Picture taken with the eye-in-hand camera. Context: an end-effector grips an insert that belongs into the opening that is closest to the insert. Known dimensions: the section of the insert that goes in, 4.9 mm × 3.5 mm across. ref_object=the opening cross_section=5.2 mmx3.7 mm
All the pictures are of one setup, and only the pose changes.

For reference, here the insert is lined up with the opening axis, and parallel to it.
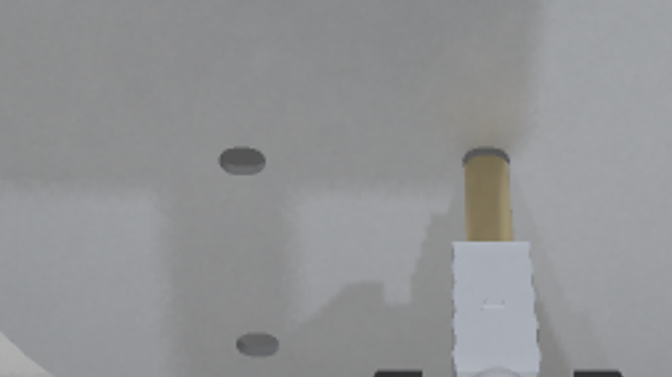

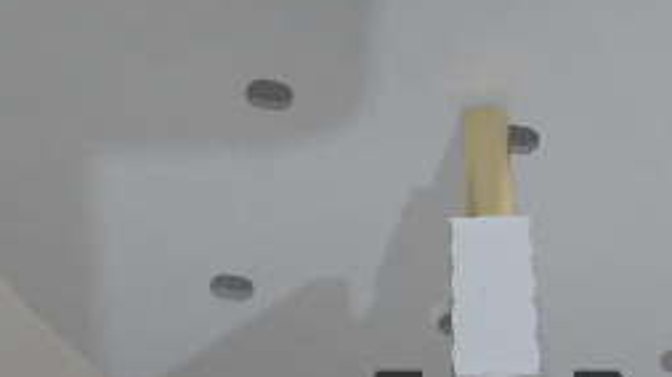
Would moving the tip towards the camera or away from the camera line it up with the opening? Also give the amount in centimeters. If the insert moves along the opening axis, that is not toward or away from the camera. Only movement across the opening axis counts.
Away, 0.4 cm
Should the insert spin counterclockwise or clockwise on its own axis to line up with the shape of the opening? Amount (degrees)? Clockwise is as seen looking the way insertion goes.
Clockwise, 12.5°
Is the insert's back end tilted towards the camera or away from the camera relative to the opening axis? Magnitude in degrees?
Away, 13.8°
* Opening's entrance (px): (516, 139)
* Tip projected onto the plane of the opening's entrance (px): (484, 114)
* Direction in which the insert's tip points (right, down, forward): [-0.01, -0.63, 0.78]
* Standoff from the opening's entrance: 0.1 cm

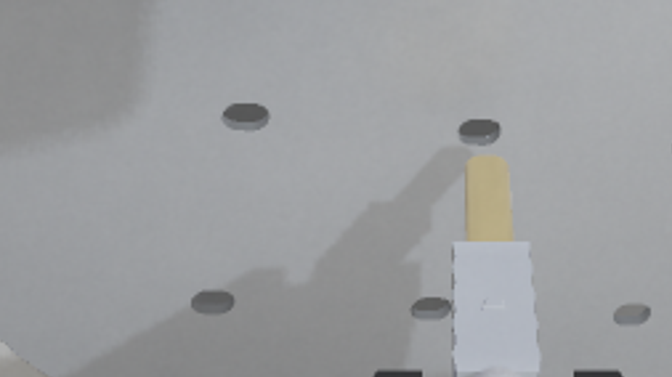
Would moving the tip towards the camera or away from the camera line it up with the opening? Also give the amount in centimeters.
Away, 0.1 cm
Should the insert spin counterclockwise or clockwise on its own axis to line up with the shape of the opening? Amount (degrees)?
Clockwise, 12.1°
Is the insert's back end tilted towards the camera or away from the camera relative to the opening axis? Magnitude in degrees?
Towards, 3.9°
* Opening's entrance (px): (479, 132)
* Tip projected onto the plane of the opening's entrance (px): (473, 125)
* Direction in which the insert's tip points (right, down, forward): [0.00, -0.43, 0.90]
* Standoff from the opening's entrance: 0.8 cm

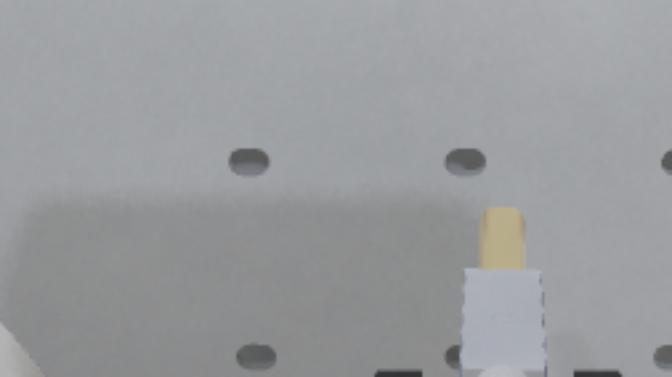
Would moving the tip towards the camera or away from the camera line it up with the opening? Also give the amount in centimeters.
Away, 0.1 cm
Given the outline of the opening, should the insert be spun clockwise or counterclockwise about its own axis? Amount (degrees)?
0.0°
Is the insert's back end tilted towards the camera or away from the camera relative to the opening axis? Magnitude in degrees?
Towards, 0.2°
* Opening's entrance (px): (465, 162)
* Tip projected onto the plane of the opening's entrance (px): (496, 154)
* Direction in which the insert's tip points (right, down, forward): [0.04, -0.22, 0.97]
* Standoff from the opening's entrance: 1.7 cm
